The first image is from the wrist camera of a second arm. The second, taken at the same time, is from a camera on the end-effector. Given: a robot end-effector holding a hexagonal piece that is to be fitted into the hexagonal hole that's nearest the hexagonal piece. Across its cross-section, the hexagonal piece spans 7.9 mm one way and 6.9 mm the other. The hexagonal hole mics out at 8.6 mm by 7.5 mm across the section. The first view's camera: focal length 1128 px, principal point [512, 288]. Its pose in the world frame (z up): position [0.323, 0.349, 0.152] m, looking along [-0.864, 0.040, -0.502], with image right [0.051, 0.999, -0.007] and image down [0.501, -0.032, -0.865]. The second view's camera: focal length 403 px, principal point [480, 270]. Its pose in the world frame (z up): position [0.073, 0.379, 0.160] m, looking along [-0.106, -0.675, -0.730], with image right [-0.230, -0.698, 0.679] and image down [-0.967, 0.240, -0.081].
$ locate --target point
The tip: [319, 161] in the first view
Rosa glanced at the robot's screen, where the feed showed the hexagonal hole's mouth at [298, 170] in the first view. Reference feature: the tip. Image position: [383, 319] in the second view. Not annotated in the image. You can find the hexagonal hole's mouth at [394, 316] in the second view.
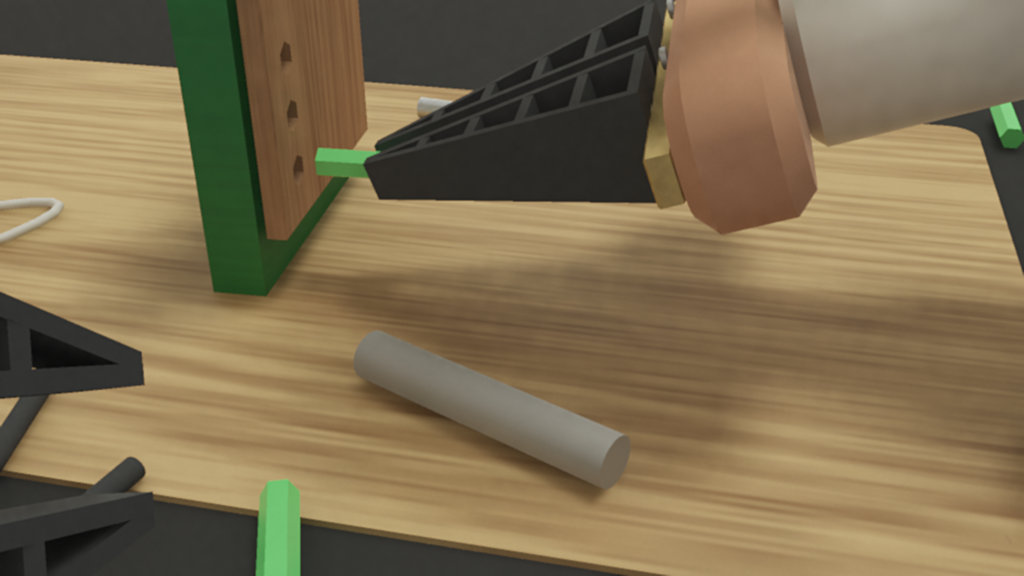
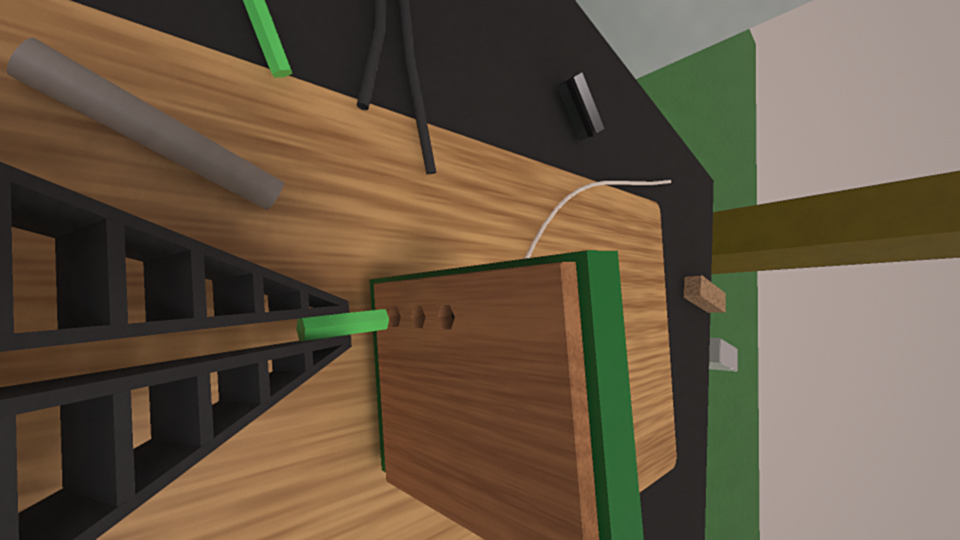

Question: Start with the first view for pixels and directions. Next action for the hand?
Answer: Move the hexagonal piece 2.5 mm down in the image and 0.9 mm away from the camera. Then guide it straight in.
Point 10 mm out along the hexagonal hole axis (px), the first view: [335, 172]
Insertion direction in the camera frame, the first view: [-0.99, -0.08, 0.15]
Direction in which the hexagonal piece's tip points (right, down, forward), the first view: [-0.99, -0.08, 0.15]
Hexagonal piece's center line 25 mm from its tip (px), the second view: [310, 328]
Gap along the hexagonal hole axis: 6.0 mm
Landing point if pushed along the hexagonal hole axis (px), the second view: [398, 317]
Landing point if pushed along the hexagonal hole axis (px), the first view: [297, 160]
